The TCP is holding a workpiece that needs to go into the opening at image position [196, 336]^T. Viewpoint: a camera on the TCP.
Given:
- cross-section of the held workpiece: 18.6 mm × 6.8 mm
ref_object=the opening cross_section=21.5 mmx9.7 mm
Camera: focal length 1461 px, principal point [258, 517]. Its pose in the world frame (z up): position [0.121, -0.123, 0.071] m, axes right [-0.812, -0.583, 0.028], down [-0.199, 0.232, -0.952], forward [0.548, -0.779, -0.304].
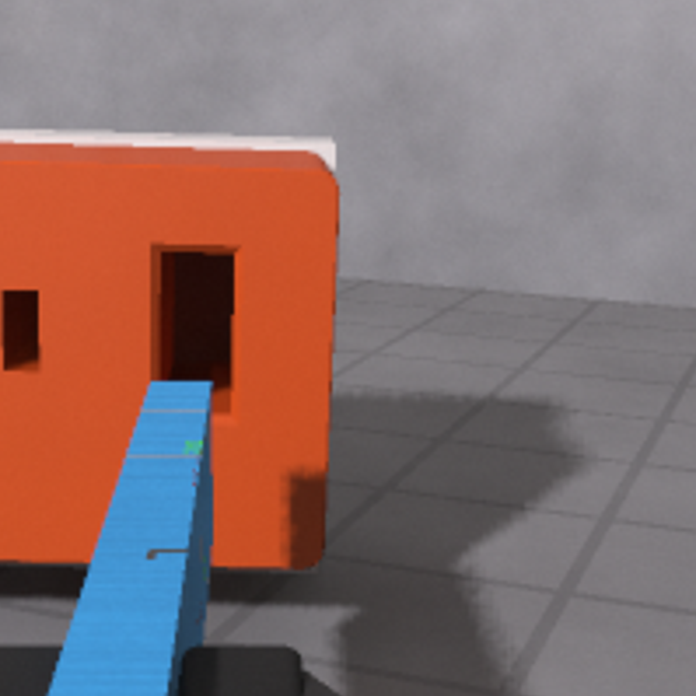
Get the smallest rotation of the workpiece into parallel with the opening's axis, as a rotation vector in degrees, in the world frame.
[0, 0, 0]

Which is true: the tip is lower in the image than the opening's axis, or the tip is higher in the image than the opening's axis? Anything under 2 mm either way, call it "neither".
Lower

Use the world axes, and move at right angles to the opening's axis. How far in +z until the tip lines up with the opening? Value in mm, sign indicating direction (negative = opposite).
9

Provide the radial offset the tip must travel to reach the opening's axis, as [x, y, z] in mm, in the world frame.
[-0.2, -0.1, 8.9]

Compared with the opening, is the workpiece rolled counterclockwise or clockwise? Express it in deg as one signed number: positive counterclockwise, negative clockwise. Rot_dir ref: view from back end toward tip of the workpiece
1.6
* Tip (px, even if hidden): [182, 460]
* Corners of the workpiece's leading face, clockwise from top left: [155, 384], [206, 384], [208, 533], [159, 533]
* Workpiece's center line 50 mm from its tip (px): [152, 623]
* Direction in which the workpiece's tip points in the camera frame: [0.00, -0.30, 0.95]
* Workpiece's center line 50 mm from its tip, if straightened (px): [152, 623]
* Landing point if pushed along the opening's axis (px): [193, 402]
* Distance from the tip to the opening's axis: 9 mm
